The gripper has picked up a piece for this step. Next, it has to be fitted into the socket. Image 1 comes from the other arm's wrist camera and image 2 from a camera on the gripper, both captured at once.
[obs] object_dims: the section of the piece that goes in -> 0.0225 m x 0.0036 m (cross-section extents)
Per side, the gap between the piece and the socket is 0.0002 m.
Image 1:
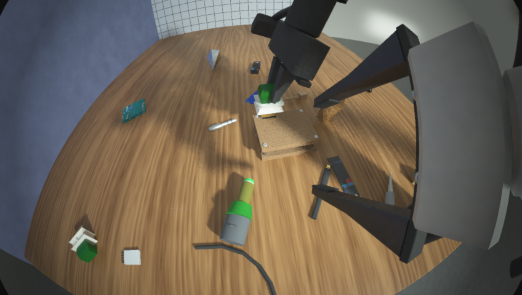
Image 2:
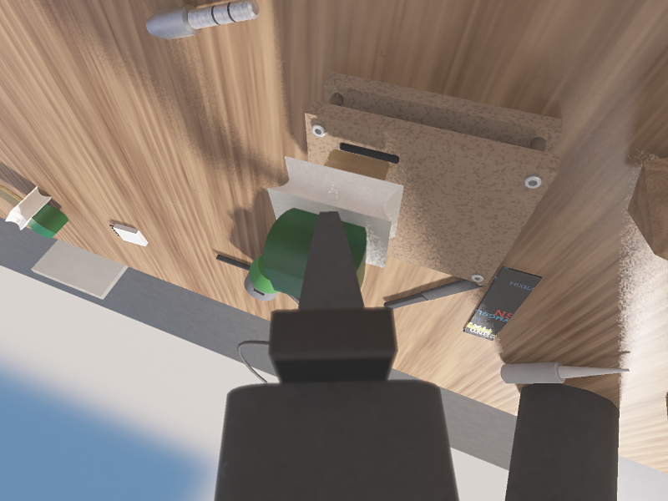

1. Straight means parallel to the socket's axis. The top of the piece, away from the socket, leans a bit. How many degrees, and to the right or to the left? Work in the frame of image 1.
2° to the right
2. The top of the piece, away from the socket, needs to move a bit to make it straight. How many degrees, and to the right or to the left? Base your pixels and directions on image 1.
2° to the left
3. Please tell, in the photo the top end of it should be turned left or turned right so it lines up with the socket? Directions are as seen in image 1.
left
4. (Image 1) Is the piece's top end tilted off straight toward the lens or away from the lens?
Toward the lens, 5 degrees.
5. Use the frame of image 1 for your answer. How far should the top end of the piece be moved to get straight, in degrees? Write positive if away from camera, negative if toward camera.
+5°
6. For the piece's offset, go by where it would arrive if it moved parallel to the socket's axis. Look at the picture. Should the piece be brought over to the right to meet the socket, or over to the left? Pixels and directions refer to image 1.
right
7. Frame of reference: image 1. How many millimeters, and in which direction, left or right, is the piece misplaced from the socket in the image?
2.0 mm, left
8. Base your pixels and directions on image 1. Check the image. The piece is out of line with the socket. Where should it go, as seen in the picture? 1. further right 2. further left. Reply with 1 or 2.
1
